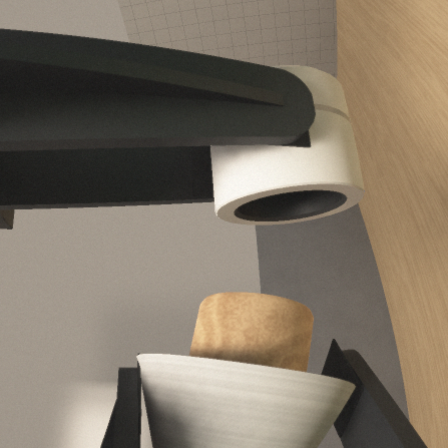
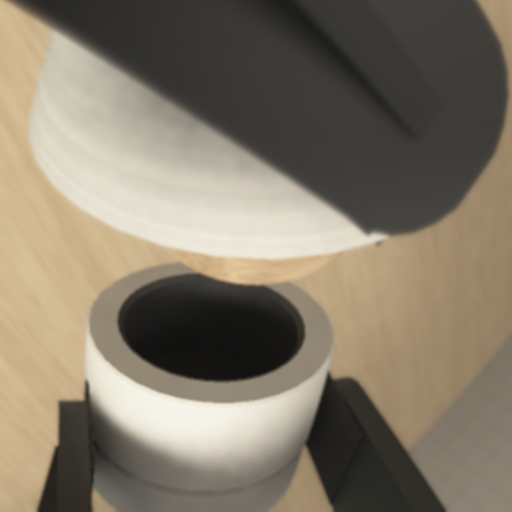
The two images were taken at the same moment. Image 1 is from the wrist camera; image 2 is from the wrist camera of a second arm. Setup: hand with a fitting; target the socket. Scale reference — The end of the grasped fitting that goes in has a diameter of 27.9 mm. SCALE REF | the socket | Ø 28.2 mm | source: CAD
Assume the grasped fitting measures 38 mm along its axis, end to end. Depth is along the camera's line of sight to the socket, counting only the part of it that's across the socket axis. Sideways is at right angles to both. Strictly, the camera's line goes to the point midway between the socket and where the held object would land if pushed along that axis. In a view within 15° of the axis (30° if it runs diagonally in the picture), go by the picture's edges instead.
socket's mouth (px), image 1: (290, 207)
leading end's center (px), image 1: (257, 309)
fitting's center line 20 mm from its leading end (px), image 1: (242, 390)
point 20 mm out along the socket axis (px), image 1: (297, 285)
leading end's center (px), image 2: (256, 204)
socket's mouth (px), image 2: (212, 320)
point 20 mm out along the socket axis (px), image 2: (225, 206)
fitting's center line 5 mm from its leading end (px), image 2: (257, 173)
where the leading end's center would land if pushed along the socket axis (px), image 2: (232, 363)
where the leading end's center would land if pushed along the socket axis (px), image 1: (250, 208)

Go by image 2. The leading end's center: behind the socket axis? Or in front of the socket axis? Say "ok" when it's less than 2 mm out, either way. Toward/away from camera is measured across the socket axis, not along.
in front

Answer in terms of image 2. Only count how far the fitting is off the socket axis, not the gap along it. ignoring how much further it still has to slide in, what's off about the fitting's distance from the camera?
it's too close

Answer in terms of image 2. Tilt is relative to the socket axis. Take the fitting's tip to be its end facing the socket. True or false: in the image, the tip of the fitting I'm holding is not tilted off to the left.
True

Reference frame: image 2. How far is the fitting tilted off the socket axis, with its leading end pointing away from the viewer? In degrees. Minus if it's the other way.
+18

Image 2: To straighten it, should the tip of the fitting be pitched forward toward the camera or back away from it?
The tip should be pitched forward toward the camera.

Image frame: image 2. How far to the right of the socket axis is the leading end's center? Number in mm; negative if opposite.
+4

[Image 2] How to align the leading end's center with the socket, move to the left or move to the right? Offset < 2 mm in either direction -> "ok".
left
